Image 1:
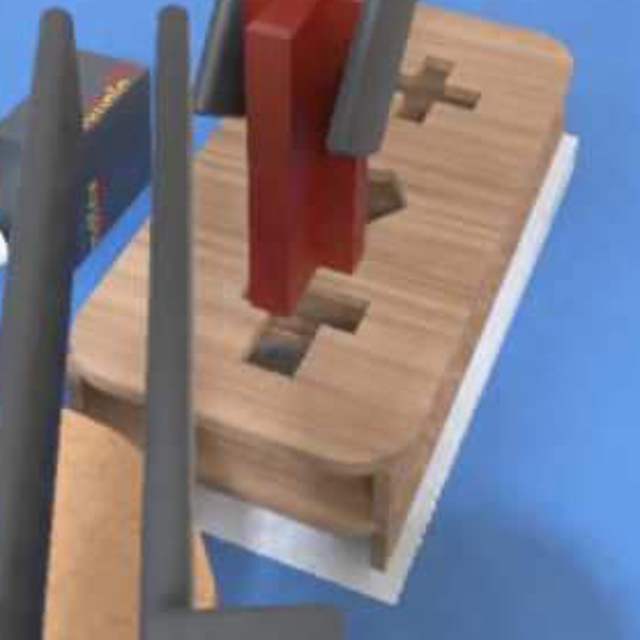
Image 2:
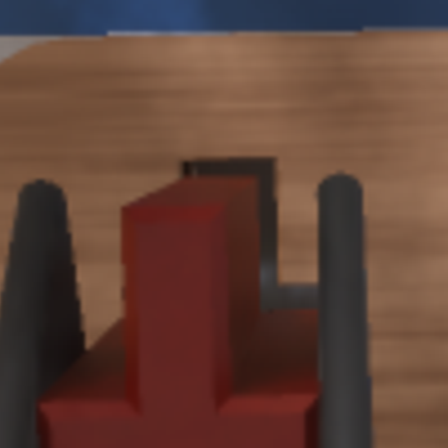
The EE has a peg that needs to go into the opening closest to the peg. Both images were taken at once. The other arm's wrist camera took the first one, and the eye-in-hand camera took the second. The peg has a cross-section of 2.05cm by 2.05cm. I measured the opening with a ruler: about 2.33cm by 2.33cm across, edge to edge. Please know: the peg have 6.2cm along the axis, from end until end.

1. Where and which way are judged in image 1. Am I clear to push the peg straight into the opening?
Yes. It's lined up and straight, so push it straight in.
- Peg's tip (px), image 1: x=291, y=278
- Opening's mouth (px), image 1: x=291, y=323
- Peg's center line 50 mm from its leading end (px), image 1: x=293, y=55
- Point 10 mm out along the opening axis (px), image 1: x=291, y=285
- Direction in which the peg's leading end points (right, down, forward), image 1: [-0.01, 0.83, 0.55]
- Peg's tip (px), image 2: x=223, y=274
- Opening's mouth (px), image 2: x=230, y=265
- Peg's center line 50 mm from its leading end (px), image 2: x=187, y=329
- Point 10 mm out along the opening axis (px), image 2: x=225, y=272
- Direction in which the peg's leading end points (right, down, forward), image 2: [-0.06, -0.04, 1.00]
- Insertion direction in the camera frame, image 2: [-0.06, -0.03, 1.00]
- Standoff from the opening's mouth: 11.7 mm
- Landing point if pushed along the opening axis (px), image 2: x=229, y=265
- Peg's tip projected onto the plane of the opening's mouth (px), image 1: x=291, y=323
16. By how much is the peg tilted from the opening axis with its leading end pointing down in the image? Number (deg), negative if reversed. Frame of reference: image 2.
0
